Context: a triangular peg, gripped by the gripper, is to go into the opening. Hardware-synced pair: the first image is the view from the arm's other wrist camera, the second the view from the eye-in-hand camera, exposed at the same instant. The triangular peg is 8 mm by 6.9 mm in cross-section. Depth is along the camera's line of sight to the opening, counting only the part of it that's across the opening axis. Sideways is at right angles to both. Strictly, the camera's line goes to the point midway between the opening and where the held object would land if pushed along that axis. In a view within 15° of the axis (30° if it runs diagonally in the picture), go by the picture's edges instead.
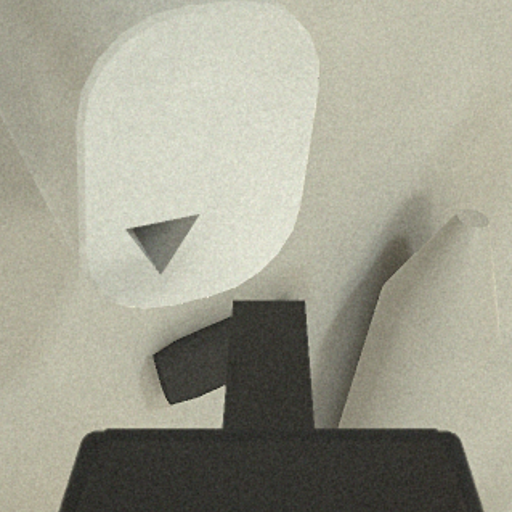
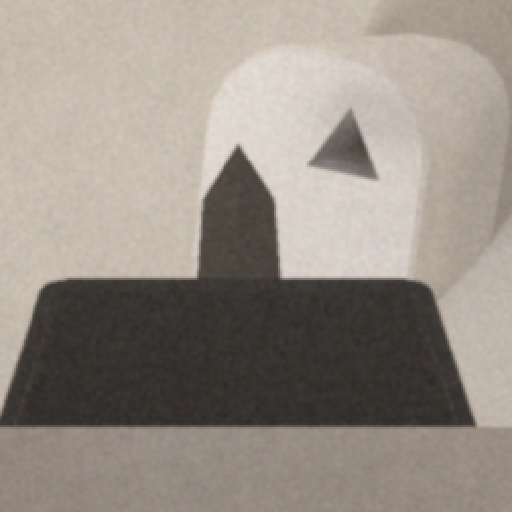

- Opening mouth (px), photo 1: [162, 239]
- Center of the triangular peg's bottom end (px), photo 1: [269, 319]
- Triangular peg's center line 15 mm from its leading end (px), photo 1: [268, 389]
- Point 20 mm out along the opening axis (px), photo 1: [230, 344]
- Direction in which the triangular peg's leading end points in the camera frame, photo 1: [0.00, -0.40, 0.92]
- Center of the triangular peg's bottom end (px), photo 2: [238, 180]
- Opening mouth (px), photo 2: [345, 151]
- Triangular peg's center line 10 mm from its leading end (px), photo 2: [238, 228]
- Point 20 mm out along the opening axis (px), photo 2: [279, 177]
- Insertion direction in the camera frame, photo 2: [0.45, -0.09, 0.89]
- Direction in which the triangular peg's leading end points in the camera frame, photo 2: [0.00, -0.40, 0.92]
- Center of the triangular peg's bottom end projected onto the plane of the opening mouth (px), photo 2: [306, 155]
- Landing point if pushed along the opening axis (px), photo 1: [200, 222]
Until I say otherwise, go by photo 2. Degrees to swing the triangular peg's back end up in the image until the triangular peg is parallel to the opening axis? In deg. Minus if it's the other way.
27
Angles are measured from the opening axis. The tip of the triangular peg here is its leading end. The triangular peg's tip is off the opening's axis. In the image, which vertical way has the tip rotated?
Up
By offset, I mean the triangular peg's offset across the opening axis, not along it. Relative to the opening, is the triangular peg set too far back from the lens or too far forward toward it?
Too far back from the lens, 5 mm.
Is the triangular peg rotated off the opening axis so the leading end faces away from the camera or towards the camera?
Away
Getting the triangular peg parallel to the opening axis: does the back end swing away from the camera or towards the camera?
Away
